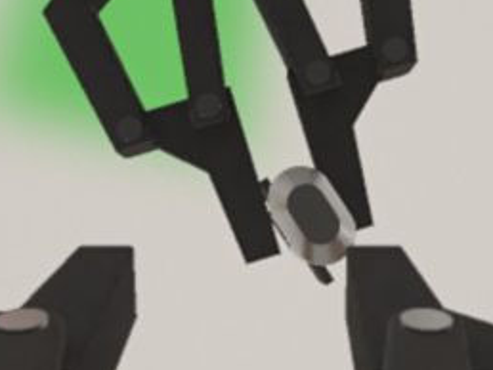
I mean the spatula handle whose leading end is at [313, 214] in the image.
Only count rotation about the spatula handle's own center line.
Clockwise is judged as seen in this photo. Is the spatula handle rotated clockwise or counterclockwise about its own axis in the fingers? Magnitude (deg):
Counterclockwise, 16 degrees
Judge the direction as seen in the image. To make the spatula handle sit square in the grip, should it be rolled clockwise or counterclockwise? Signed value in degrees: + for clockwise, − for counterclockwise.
16
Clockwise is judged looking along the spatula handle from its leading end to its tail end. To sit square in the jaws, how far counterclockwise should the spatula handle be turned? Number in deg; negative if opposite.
-16
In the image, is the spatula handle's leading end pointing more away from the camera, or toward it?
Toward
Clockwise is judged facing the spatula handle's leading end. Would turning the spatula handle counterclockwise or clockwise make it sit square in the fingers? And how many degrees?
Clockwise, 16 degrees
